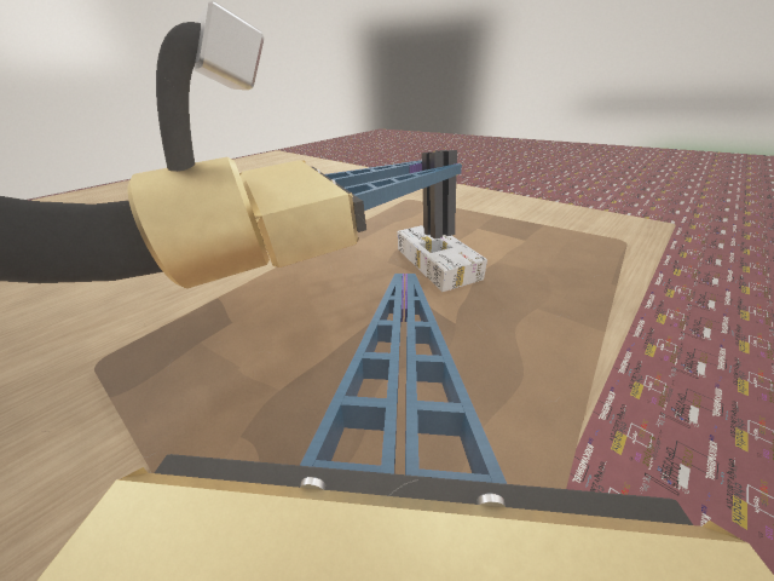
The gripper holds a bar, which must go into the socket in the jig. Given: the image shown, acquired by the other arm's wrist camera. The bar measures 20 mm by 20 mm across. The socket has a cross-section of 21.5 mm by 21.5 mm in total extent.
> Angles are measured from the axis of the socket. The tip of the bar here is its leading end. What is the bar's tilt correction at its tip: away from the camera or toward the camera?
The tip needs 6.8° away from the camera.
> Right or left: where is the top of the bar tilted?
left
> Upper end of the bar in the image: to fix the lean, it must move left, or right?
right
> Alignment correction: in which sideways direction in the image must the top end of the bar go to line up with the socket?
Right
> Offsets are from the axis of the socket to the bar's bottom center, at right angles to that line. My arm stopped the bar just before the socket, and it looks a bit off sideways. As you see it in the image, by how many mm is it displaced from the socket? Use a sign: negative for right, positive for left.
-3 mm
